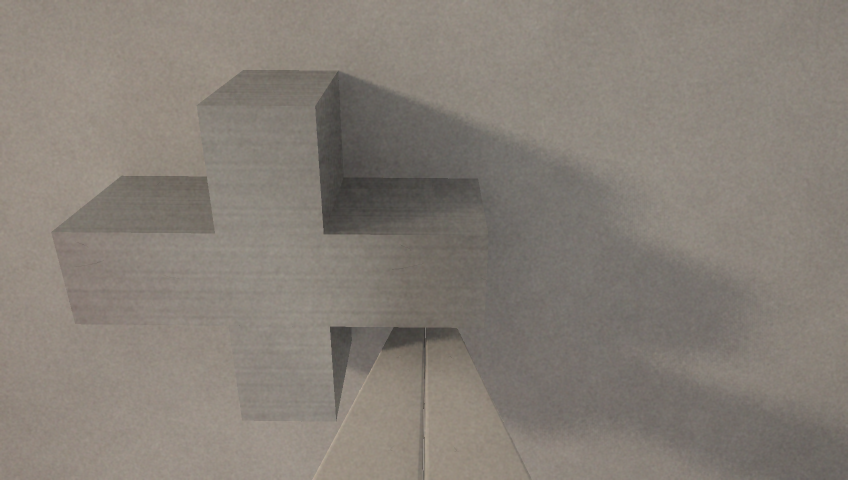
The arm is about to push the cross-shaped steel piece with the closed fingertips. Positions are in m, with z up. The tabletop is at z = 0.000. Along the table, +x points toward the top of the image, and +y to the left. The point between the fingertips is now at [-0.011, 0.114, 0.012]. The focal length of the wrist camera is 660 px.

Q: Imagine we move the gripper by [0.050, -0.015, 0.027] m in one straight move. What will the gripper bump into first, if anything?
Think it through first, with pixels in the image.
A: Path of the gripper's tip: [425, 343] to [515, 184]
Height above the table: 0.012 m to 0.040 m
After 0.012 m, a finger hits the cross-shaped steel piece at [395, 324].
Answer: The cross-shaped steel piece

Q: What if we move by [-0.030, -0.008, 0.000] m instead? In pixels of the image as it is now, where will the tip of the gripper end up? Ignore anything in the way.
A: [454, 442]
